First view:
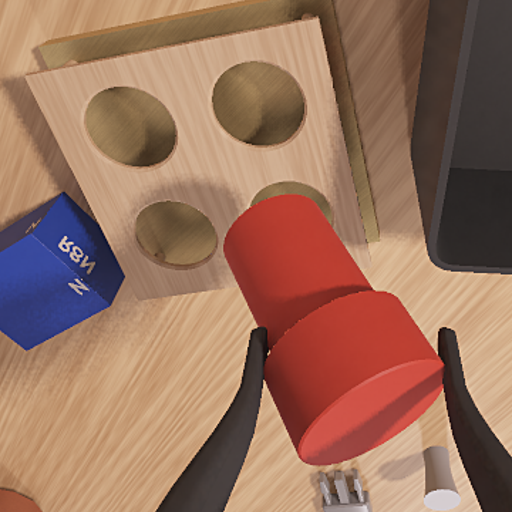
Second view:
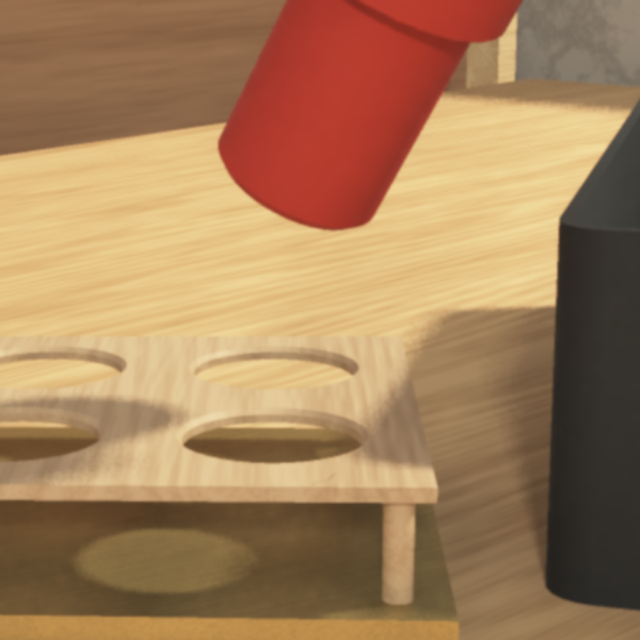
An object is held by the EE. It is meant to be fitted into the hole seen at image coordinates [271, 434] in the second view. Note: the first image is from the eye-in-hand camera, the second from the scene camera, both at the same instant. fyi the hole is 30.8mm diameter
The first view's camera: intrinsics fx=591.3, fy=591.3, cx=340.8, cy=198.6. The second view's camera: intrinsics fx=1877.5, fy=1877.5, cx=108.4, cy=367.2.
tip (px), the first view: [271, 230]
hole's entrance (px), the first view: [290, 218]
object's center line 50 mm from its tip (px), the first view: [350, 370]
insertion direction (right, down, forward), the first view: [0.02, -0.54, 0.84]
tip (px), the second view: [292, 184]
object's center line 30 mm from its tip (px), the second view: [367, 39]
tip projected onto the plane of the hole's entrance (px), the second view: [291, 398]
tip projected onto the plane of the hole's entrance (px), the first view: [284, 164]
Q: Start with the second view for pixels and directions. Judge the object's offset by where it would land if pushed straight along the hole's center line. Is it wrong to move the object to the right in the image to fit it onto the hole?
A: Yes
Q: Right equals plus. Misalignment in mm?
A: 3.5 mm
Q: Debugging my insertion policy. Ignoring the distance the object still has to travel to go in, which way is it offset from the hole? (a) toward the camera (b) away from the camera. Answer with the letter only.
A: b
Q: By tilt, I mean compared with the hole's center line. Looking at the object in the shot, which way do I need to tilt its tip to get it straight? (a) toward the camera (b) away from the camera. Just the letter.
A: a
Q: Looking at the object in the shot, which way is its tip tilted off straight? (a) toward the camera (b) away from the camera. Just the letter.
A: b
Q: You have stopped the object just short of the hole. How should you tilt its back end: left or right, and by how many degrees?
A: Left, 25°
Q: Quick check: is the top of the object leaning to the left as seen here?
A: No.
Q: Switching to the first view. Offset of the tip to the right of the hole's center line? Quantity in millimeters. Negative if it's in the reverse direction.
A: -5.4
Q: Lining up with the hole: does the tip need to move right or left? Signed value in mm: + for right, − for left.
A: +5.4
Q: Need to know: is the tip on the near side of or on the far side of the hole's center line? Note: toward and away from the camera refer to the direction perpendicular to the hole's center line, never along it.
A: near side
